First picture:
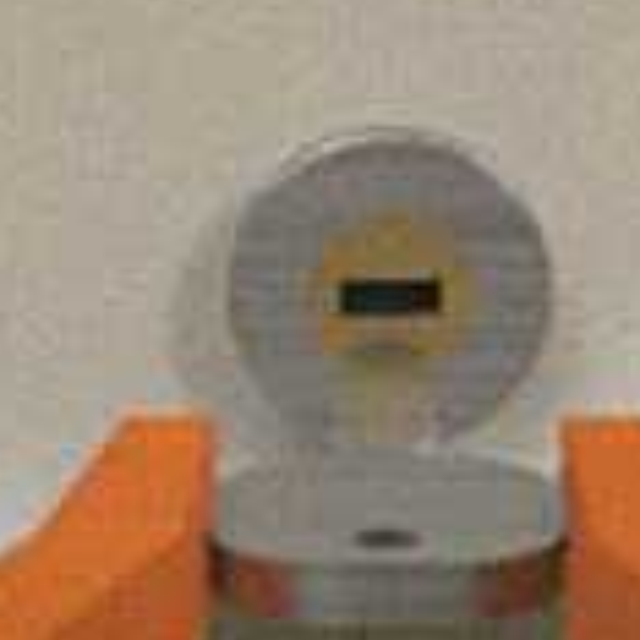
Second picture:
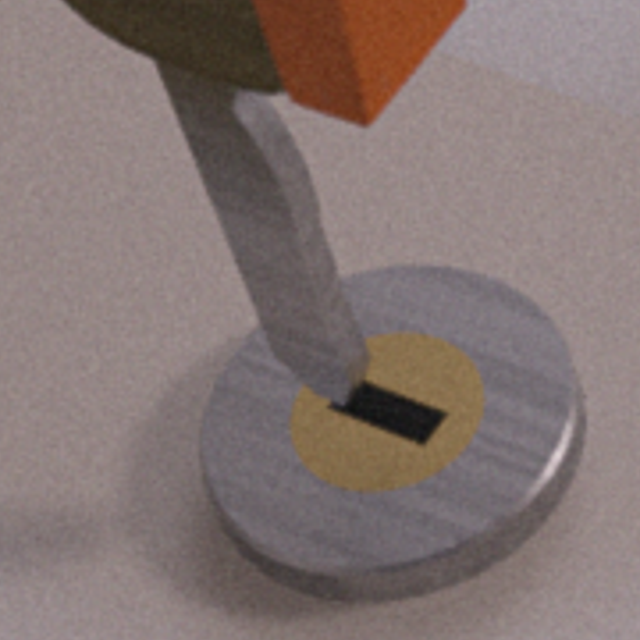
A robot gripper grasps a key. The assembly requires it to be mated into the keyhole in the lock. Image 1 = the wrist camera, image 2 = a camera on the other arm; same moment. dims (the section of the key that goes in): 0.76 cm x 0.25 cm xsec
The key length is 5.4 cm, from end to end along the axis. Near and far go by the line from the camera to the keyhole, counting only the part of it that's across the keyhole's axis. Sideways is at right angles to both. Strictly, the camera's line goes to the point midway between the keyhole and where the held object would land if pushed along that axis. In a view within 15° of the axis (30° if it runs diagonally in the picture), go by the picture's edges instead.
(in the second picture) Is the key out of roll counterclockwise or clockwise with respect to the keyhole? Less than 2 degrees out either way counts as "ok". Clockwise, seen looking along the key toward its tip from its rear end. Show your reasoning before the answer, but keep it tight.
Across its tip, its midline runs from [330, 400] to [351, 373]
Matched to the keyhole, that would run from [330, 400] to [351, 373]
So it's rolled about 0°
Final answer: ok

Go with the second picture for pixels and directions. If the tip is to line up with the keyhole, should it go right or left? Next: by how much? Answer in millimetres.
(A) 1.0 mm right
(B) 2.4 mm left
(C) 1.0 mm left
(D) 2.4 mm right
D

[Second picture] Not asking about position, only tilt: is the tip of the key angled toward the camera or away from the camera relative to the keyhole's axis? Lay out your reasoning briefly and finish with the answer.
Tip at [340, 386]
30 mm back along its center line: [226, 91]
If it were straight, that would be at [233, 102]
The difference has a component of 12.7 px away from the camera
At about 11.87 px/mm, that's 12.7 / 11.87 = 1.1 mm
Its rear end leans asin(1.1 / 30) = 2° that way, so its tip points toward the camera
Final answer: Toward

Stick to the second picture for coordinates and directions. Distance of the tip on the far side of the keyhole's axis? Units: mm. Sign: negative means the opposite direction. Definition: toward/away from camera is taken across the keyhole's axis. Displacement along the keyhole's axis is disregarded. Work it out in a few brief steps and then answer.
The second picture: tip at [340, 386], keyhole at [387, 411]
The first picture: tip at [392, 356], keyhole at [390, 296]
Let g be the gap along the axis, d the offset away from the second picture's camera, and s the offset to the right in the second picture
s ≈ -2.4 mm
In the second picture it looks 2.6 mm out along the axis: 0.61 g + 0.79 d + 0.01 s = 2.6
In the first picture it looks 4.6 mm out along the axis: 0.23 g - 0.7 d - 0.68 s = 4.6
Solving: g = 6.9 mm, d = -2.0 mm
Final answer: -2.0

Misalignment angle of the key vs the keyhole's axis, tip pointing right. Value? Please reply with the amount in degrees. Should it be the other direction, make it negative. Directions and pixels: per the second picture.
0

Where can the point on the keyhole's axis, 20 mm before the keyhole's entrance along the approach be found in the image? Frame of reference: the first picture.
[397, 361]

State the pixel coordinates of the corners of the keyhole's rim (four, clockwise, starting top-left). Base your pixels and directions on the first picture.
[339, 278], [442, 277], [442, 315], [339, 316]

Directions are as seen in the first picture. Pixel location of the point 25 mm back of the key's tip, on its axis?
[390, 446]

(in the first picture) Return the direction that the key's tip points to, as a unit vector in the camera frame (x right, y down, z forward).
[0.00, -0.24, 0.97]

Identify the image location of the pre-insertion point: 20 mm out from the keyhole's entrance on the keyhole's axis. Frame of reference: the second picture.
[323, 234]

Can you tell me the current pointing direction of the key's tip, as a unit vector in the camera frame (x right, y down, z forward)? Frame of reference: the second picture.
[0.06, 0.67, 0.74]

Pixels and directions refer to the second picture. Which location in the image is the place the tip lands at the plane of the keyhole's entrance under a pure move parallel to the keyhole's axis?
[362, 444]

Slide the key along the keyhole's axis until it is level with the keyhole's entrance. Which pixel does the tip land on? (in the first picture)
[390, 334]

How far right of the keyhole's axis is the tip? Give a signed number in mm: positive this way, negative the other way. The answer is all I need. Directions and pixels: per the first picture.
0.0
